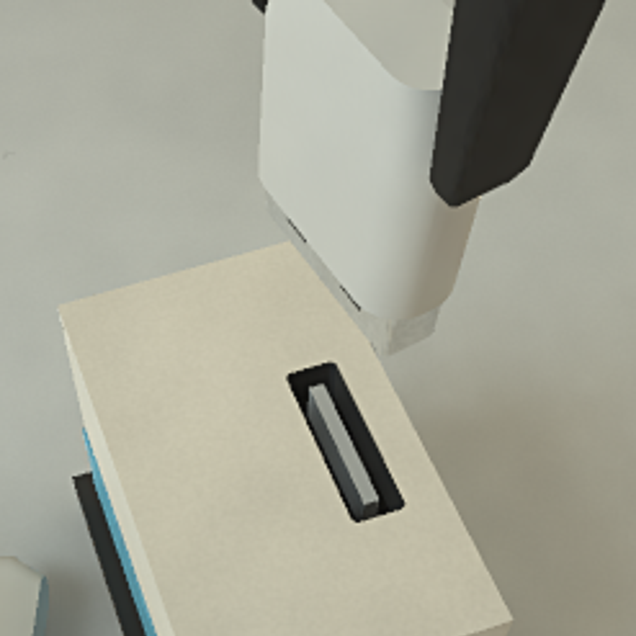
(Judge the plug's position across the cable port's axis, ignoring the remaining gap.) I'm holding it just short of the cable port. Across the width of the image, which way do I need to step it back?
To the right.
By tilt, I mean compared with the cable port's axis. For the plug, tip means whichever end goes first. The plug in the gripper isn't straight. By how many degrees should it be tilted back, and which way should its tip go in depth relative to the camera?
3°, tip toward the camera
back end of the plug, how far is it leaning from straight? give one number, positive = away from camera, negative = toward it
-3°
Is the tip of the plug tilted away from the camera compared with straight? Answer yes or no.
yes
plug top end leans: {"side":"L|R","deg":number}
{"side":"R","deg":2}
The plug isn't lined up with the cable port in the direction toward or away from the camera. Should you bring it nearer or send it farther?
Nearer
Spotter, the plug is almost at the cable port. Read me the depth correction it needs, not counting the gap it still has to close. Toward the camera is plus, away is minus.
+4 mm
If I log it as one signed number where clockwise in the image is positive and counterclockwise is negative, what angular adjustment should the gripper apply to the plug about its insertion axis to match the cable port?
12°
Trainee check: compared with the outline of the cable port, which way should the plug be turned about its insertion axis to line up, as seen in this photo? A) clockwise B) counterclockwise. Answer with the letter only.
A
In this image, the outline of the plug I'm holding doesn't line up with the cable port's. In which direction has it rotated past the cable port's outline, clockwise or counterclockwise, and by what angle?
Counterclockwise, 12°.
